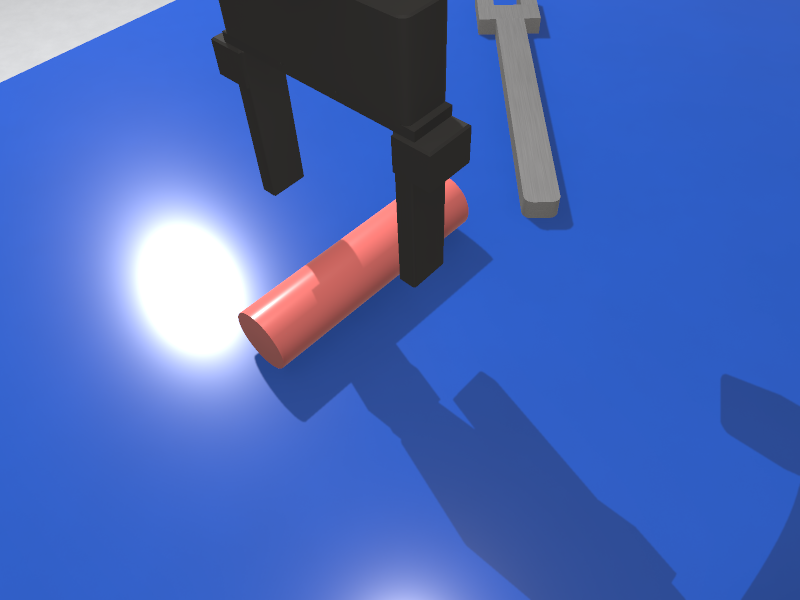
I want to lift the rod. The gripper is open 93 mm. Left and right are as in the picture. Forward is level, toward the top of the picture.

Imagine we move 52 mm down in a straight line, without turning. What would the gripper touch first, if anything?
The table
